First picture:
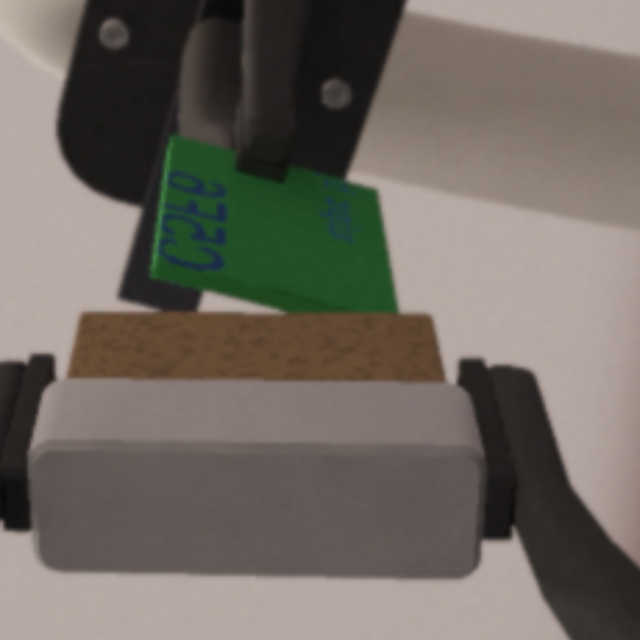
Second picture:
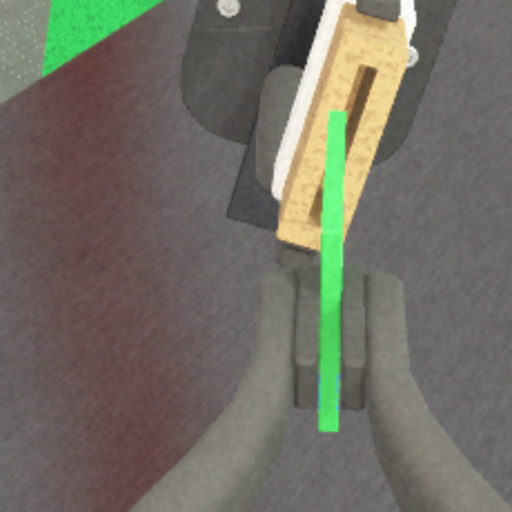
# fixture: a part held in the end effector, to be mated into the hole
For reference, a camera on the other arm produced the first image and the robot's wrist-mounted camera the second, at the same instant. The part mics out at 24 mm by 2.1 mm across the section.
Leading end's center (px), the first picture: (276, 300)
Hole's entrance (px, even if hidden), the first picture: (254, 357)
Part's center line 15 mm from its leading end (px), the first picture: (274, 233)
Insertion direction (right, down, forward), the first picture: [-0.07, 0.39, -0.92]
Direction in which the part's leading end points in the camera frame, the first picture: [-0.07, 0.39, -0.92]
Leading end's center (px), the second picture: (335, 198)
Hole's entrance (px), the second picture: (340, 149)
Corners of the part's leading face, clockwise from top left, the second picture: (328, 109), (345, 110), (342, 283), (325, 282)
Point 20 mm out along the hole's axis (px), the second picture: (339, 217)
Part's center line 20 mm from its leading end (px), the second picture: (332, 277)
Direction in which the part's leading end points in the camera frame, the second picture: [0.11, -0.40, 0.91]
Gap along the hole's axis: 11.1 mm
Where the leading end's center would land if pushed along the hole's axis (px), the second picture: (336, 162)
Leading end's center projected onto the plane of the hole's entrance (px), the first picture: (277, 358)
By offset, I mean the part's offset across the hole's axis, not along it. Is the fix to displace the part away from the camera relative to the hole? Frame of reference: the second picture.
No
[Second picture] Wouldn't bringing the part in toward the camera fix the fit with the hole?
Yes
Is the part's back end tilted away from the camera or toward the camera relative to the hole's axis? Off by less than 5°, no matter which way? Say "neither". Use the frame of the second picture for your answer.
neither
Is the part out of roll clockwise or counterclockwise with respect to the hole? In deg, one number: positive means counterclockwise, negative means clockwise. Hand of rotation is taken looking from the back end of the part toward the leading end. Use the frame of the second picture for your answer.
16.2
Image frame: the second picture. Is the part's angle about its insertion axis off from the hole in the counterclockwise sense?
Yes.
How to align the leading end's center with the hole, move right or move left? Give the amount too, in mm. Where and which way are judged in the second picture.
0.5 mm right
